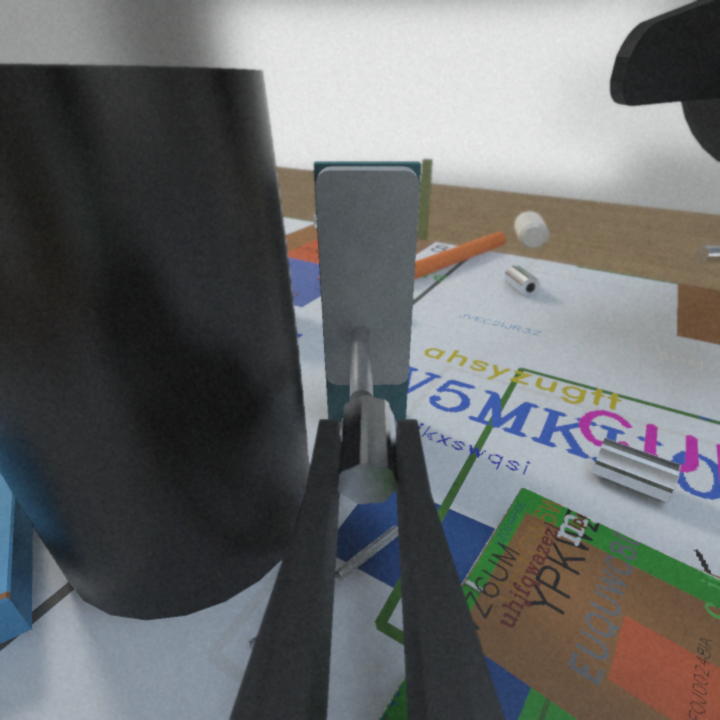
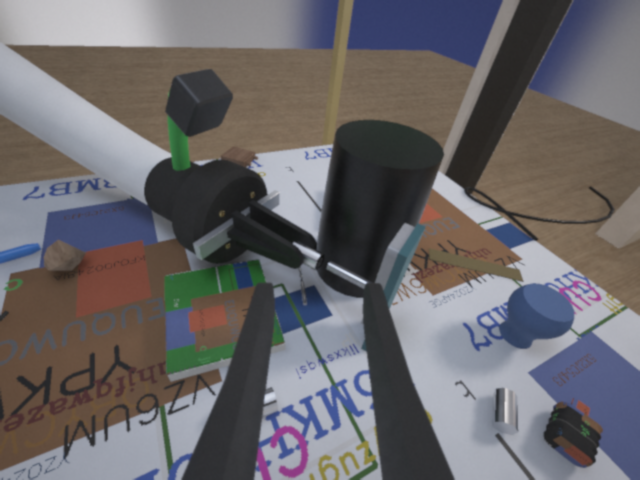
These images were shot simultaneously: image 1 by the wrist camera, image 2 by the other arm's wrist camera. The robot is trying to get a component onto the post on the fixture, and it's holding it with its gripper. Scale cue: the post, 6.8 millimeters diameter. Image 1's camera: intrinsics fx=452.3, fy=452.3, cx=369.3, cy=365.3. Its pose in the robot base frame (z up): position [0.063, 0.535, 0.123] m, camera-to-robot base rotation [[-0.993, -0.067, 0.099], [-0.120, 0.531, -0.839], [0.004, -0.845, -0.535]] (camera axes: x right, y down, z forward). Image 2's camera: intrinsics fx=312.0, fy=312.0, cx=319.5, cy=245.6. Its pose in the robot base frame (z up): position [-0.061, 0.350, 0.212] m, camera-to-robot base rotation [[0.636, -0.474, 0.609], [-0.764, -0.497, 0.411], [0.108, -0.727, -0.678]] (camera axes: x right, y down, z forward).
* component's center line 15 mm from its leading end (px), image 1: (367, 455)
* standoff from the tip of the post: 7 mm
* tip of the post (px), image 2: (329, 265)
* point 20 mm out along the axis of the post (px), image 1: (361, 448)
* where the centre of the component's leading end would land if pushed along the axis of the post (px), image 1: (367, 399)
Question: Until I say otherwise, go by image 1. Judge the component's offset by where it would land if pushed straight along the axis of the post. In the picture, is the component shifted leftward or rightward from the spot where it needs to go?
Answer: It's shifted rightward.
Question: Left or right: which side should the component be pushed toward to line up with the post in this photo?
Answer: left
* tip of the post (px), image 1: (361, 399)
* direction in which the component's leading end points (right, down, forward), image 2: [0.84, 0.40, -0.37]
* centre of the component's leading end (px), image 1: (367, 414)
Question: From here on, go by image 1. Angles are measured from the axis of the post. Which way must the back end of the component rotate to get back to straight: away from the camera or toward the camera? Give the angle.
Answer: Toward the camera, 3°
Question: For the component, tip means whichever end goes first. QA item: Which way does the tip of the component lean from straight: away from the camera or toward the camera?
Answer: The tip leans 3° toward the camera.
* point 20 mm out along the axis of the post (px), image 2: (306, 253)
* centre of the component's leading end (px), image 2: (319, 262)
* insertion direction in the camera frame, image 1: [-0.02, -0.53, 0.84]
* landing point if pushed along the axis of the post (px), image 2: (327, 266)
